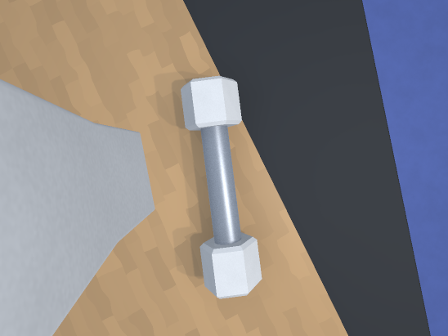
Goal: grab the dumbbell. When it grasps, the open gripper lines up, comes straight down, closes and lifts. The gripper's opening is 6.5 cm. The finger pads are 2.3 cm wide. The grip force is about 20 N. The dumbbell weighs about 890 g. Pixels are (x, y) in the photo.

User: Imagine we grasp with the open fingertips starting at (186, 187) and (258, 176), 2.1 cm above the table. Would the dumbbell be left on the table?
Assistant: No.
